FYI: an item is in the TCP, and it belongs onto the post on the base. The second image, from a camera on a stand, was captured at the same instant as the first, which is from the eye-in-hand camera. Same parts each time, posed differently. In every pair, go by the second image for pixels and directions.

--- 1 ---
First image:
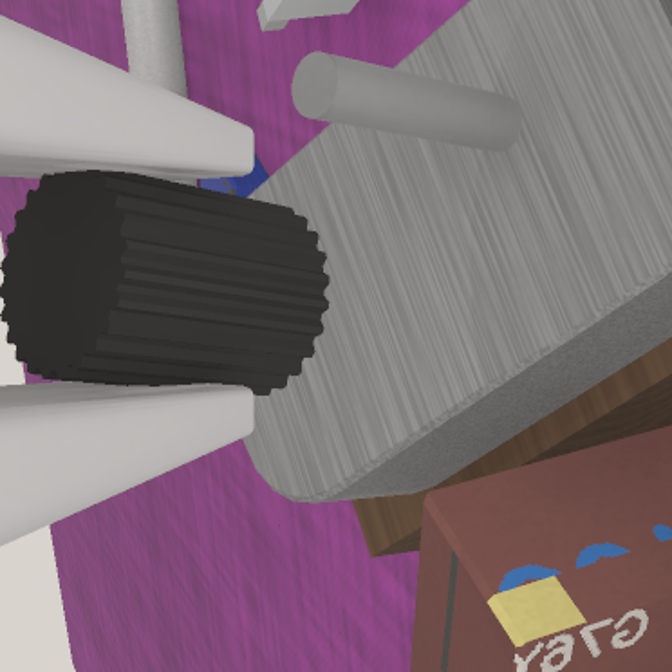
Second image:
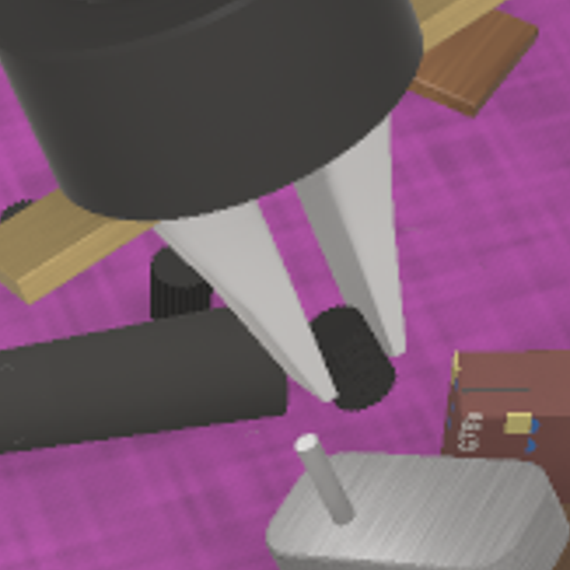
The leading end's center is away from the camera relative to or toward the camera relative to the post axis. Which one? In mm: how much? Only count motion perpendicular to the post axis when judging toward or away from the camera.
Away, 3.5 mm
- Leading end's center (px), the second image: (365, 387)
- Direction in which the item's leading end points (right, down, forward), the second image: [0.45, 0.67, 0.59]

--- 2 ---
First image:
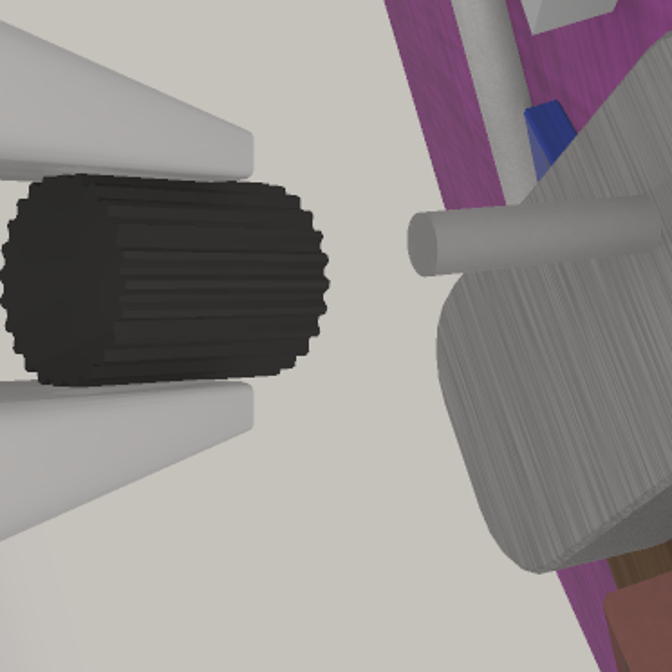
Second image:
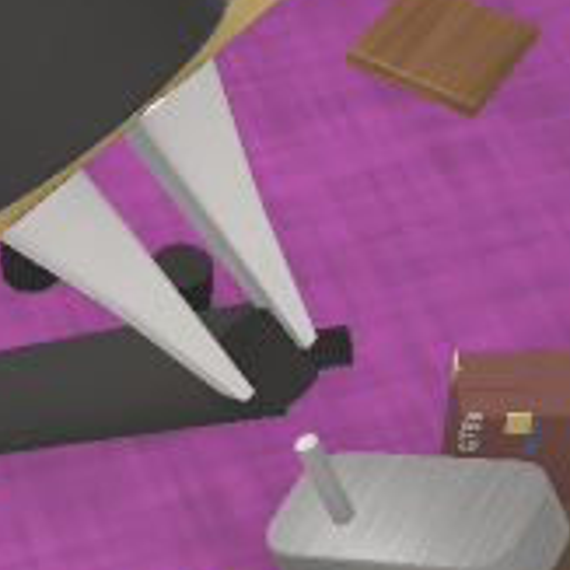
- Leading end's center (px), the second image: (290, 393)
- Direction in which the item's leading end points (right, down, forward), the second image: [0.59, 0.74, 0.31]

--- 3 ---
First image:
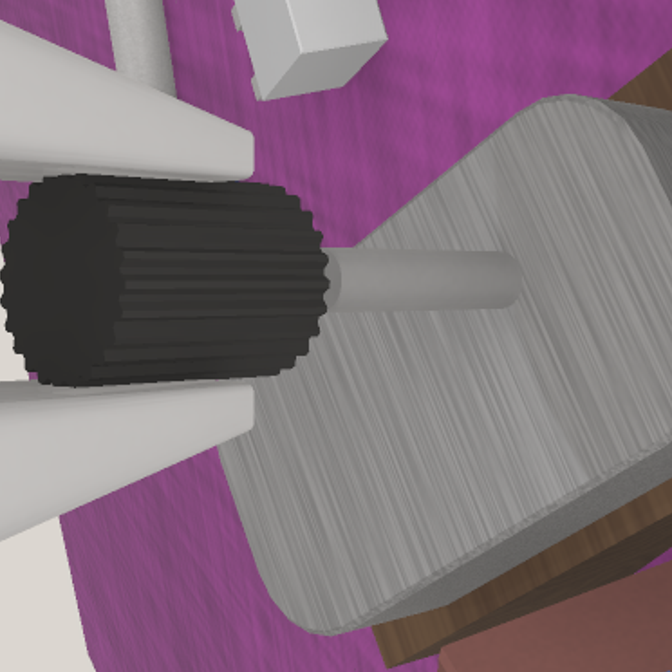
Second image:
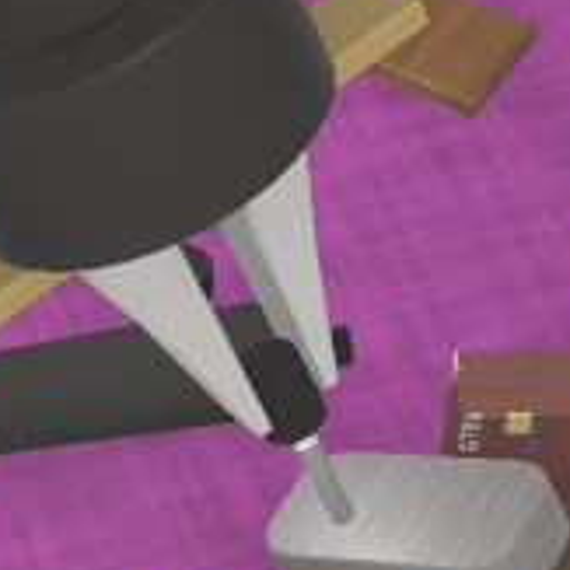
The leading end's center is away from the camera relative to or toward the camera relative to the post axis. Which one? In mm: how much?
Away, 0.1 mm
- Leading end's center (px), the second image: (295, 422)
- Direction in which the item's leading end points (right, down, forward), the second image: [0.39, 0.72, 0.58]
